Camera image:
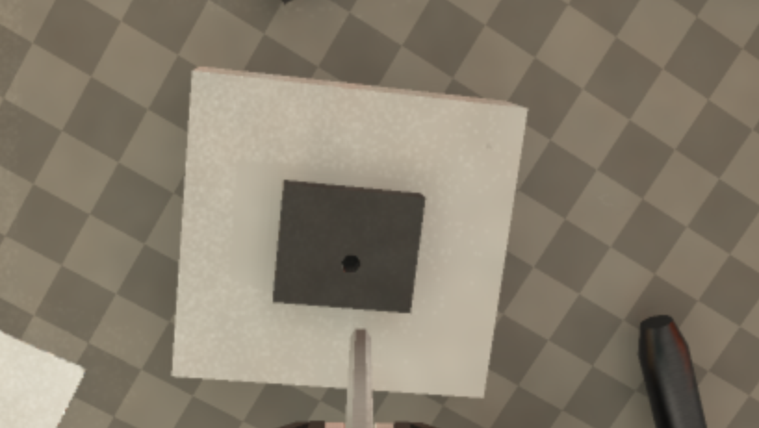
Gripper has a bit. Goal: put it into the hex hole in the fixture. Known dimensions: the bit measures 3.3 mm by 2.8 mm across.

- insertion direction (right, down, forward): [-0.11, -0.26, 0.96]
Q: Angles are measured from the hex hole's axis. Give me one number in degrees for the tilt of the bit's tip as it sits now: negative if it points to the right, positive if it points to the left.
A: -4°
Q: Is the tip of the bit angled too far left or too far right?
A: Too far right
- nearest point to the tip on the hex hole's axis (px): (368, 317)
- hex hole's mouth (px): (351, 264)
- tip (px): (360, 336)
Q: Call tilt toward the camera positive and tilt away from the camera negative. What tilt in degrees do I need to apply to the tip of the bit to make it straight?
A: +4°
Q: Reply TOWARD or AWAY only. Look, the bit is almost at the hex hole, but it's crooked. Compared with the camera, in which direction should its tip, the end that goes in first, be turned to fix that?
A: TOWARD
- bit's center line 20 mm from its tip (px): (359, 376)
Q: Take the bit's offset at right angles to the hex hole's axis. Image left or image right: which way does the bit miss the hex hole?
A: Image left
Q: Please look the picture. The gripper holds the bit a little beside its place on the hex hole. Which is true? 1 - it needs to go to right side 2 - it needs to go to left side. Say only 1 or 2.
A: 1
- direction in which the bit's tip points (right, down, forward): [-0.02, -0.21, 0.98]
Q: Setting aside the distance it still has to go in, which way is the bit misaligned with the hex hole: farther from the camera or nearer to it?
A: Farther
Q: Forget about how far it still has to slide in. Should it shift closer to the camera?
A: Yes
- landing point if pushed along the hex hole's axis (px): (344, 280)
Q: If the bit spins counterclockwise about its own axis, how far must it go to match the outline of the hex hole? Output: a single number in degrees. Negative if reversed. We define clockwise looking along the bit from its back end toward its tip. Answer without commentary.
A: -6
